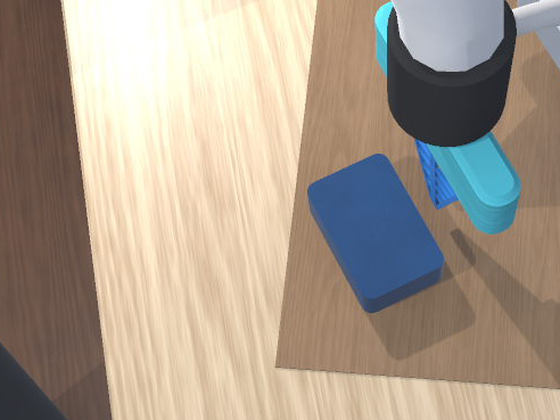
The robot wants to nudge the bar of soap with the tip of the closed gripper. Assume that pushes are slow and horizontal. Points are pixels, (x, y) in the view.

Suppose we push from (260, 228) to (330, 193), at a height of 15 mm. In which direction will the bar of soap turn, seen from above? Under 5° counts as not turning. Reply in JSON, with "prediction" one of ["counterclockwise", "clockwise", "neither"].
{"prediction": "clockwise"}
